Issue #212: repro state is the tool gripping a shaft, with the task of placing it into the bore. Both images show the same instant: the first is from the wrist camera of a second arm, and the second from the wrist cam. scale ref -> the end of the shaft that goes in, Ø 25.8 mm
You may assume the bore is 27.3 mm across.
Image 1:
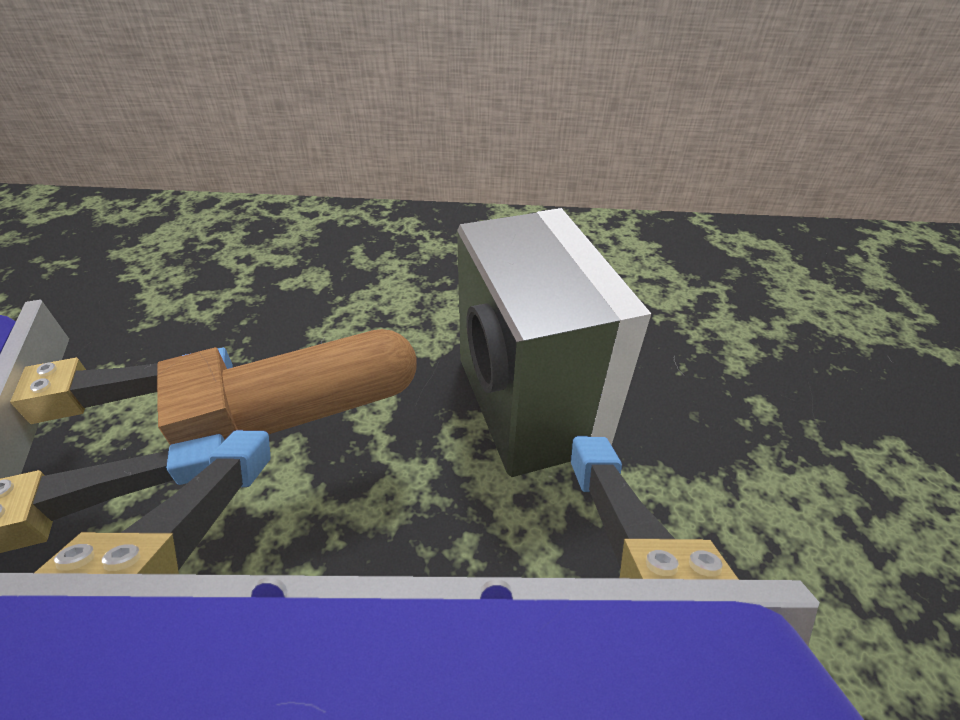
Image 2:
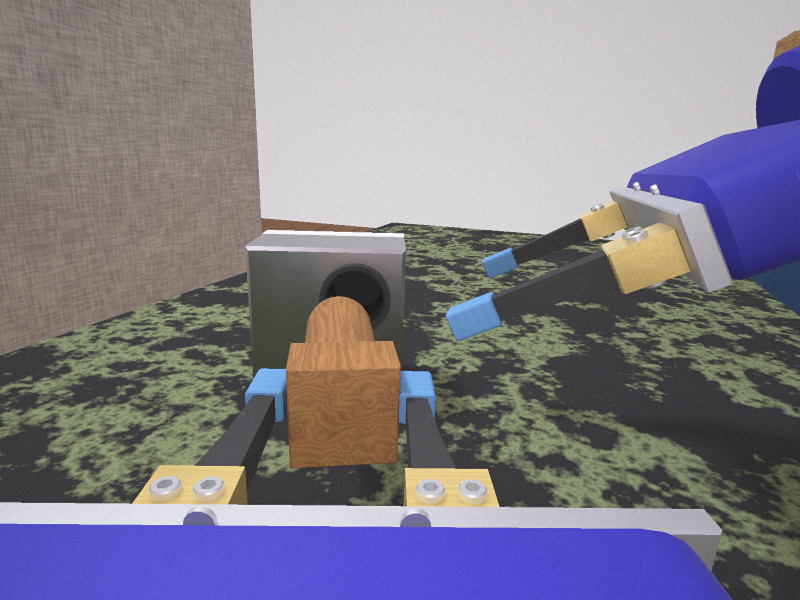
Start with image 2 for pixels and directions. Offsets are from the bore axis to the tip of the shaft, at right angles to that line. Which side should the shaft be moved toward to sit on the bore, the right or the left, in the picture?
right
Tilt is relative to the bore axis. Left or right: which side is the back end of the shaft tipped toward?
Right
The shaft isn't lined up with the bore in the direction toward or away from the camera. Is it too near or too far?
Too far
